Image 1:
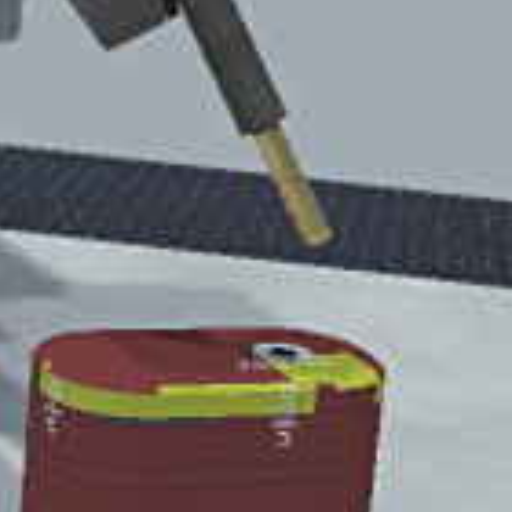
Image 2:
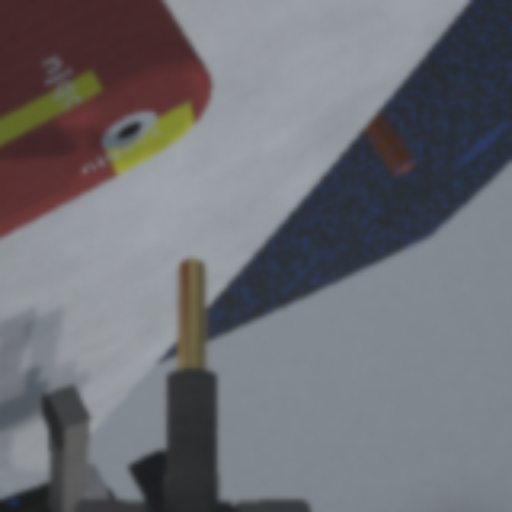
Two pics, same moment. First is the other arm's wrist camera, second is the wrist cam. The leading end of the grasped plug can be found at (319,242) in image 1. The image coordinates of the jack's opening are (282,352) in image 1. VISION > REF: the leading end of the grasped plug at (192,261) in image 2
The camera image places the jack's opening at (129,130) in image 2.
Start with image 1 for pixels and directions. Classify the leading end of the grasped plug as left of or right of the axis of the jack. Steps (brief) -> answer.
Leading end at (319,242), jack at (282,352)
Gap along the axis ≈ 19.0 mm
Pushed straight in, it lands at (305,373)
Its miss has a component of 24.7 px right
Scale that way ≈ 7.06 px/mm
Offset = 24.7 / 7.06 = 3.5 mm
Final answer: right
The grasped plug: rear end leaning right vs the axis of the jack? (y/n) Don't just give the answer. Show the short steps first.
Leading end at (319,242)
30 mm back along its center line: (226,45)
If it were straight, that would be at (341,25)
The difference has a component of 112.7 px left
At about 7.42 px/mm, that's 112.7 / 7.42 = 15.2 mm
Its rear end leans asin(15.2 / 30) = 30° that way, so its leading end points right
Final answer: no
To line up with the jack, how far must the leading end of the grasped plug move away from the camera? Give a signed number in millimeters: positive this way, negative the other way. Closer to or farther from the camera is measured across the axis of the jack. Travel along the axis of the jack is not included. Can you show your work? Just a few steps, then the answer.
Image 1: leading end at (319,242), jack at (282,352)
Image 2: leading end at (192,261), jack at (129,130)
Let g be the gap along the axis, d the offset away from image 1's camera, and s the offset to the right in image 1
s ≈ 3.5 mm
In image 1 it looks 15.6 mm out along the axis: 0.96 g + 0.27 d = 15.6
In image 2 it looks 21.5 mm out along the axis: 0.92 g - 0.34 d + 0.19 s = 21.5
Solving: g = 19.0 mm, d = -9.8 mm
Final answer: 9.8
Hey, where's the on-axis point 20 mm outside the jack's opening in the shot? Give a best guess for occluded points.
(296,217)
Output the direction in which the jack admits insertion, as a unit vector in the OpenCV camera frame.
[-0.08, 0.97, 0.23]
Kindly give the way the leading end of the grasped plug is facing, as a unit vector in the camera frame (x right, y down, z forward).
[0.43, 0.89, 0.16]
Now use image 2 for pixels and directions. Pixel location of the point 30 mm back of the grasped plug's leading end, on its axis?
(192,459)
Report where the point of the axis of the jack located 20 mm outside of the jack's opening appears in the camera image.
(196,246)
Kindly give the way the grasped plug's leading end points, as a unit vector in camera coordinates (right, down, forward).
[0.00, -0.79, 0.62]
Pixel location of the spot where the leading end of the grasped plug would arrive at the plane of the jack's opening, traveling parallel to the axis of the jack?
(132,158)
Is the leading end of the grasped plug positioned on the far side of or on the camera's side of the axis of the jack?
far side
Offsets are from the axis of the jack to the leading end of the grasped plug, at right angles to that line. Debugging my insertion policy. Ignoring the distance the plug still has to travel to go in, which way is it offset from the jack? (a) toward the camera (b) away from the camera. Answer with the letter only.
b
